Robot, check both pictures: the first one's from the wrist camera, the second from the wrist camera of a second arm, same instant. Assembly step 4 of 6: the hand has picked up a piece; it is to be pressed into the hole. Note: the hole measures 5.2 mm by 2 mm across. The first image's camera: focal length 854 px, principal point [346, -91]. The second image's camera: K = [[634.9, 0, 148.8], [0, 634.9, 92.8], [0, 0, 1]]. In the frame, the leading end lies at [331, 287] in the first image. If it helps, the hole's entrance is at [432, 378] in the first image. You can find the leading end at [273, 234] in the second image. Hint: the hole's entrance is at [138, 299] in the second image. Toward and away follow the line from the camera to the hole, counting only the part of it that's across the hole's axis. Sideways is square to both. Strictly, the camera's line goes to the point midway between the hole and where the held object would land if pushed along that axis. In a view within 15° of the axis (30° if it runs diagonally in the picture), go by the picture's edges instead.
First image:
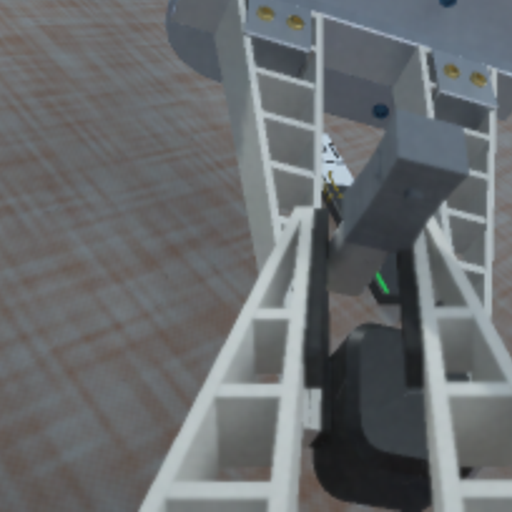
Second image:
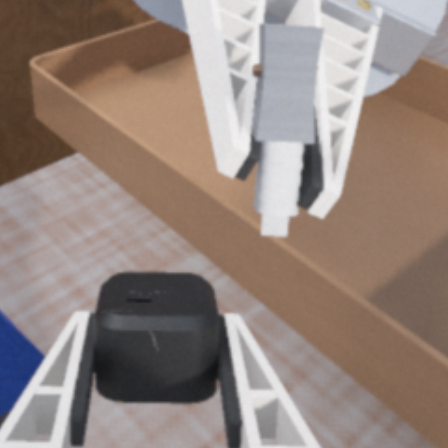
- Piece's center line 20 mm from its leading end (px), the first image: [379, 217]
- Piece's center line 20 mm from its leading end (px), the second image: [281, 127]
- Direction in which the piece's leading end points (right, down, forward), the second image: [-0.05, 0.99, 0.14]
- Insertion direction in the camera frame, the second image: [-0.01, 0.99, 0.14]
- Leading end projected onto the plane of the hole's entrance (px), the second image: [270, 308]
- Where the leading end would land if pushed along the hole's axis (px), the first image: [298, 330]

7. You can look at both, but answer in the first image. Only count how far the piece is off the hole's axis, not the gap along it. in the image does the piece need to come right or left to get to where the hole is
right
